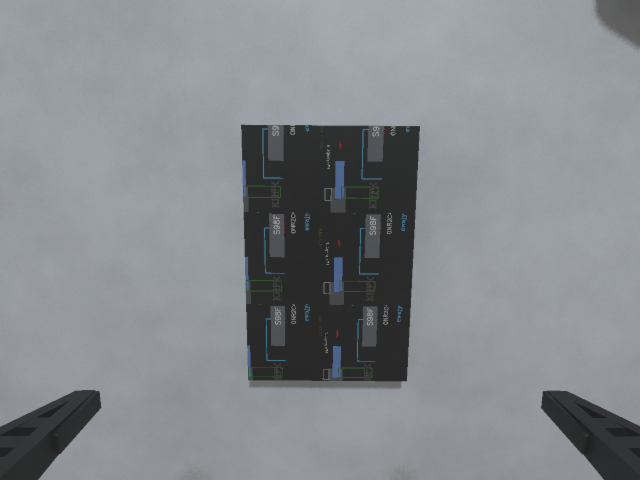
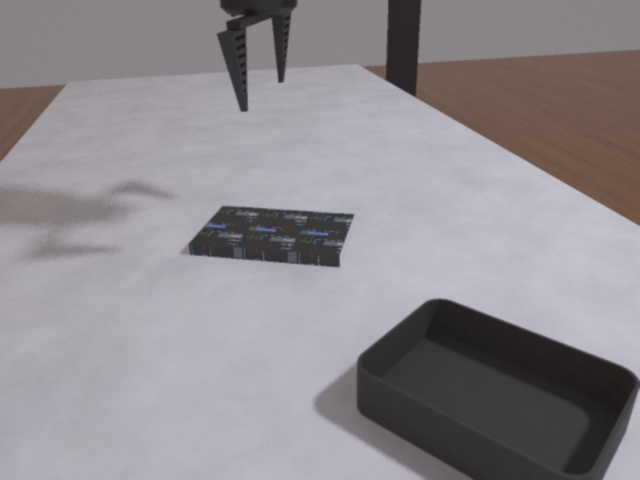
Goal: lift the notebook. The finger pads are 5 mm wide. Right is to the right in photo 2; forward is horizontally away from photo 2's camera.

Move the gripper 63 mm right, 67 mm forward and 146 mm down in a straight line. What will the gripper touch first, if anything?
The notebook
